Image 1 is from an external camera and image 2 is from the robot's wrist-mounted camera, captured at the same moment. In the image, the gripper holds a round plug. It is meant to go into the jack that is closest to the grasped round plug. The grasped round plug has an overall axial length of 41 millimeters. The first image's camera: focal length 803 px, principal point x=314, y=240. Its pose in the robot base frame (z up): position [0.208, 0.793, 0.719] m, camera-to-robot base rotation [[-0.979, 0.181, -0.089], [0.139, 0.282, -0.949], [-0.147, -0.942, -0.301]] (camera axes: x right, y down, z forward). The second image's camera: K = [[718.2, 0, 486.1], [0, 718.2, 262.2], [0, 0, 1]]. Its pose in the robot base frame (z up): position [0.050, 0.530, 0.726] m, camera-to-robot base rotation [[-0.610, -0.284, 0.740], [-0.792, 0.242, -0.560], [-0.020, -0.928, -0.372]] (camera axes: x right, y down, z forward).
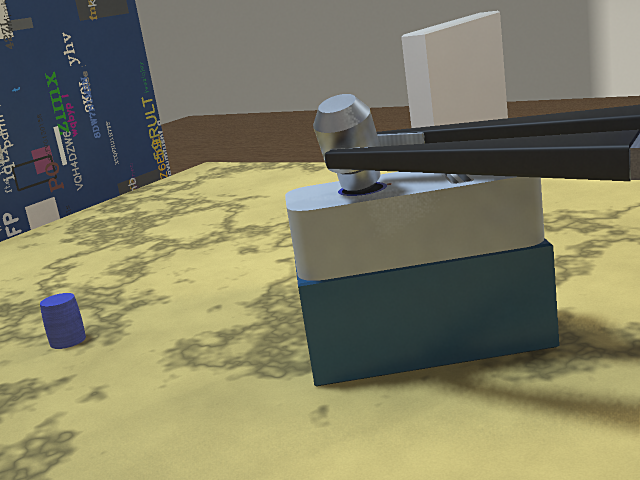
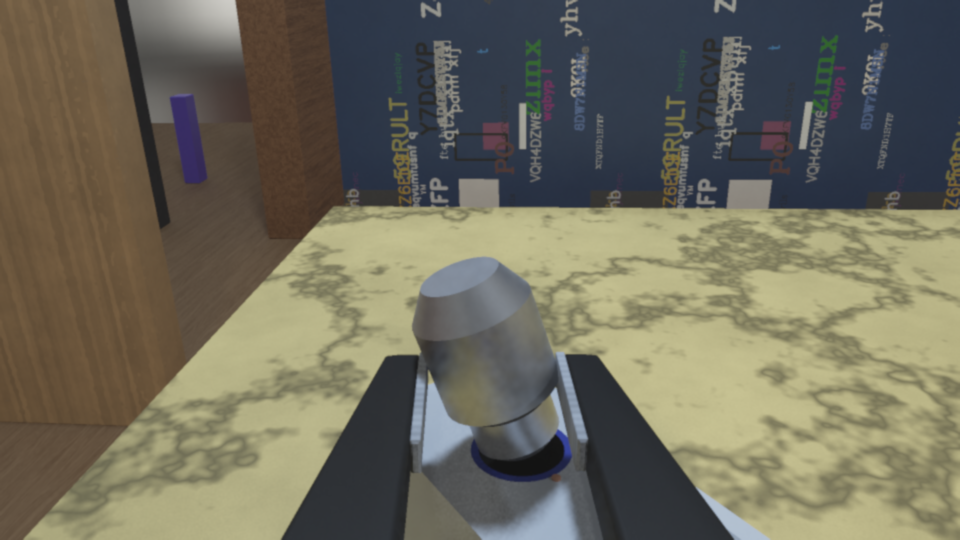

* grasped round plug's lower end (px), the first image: x=361, y=184
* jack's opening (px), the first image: x=362, y=188
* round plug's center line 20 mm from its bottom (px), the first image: x=350, y=146
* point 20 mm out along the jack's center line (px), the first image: x=356, y=145
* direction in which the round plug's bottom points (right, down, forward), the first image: [0.29, 0.80, 0.53]
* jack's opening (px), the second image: x=521, y=448
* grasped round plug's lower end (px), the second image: x=521, y=440
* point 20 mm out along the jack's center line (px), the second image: x=521, y=369
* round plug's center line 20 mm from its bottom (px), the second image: x=492, y=364
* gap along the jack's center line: 2 mm
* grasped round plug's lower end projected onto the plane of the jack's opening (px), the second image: x=521, y=448
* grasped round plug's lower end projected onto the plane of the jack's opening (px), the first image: x=362, y=188
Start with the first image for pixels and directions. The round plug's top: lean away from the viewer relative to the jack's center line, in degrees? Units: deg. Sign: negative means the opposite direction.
-15.4
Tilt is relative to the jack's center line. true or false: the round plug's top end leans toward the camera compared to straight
true
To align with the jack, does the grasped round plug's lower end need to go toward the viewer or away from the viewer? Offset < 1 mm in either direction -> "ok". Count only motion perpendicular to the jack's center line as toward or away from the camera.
ok
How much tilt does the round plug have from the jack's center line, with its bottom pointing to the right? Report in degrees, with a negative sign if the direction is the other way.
8.3
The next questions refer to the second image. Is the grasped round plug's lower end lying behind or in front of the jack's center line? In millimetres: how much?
0 mm
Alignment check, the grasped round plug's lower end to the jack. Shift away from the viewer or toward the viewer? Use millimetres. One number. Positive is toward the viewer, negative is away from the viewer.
0
